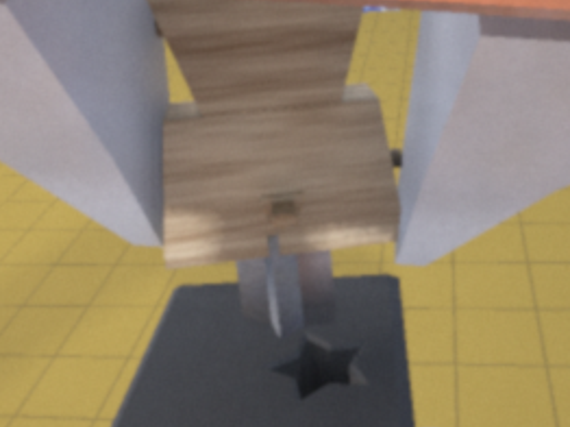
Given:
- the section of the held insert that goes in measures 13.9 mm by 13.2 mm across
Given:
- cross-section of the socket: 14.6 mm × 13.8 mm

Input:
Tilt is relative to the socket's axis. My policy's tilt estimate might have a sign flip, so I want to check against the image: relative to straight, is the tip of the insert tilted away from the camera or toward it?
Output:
The tip is tilted toward the camera.
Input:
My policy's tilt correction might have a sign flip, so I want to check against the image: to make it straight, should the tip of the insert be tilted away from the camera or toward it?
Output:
The tip should be tilted away from the camera.
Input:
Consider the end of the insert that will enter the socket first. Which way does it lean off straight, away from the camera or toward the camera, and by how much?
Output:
Toward the camera, 2.0°
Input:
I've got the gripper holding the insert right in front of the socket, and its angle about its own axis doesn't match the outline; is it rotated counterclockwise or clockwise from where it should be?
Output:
It's rotated 9.5° counterclockwise from where it should be.
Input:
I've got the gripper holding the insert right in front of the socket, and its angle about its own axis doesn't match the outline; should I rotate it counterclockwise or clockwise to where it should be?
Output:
Rotate it 9.5° clockwise.
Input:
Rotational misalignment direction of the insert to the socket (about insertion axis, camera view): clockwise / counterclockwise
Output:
counterclockwise
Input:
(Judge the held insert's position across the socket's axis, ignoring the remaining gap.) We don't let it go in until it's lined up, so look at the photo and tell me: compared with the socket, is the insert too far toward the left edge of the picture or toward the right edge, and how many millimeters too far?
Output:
Toward the left edge, 3.0 mm
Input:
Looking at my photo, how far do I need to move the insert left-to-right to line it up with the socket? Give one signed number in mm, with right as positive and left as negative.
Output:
+3.0 mm
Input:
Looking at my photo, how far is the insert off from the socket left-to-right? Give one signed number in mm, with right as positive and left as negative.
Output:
-3.0 mm
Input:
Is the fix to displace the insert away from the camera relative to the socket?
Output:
No
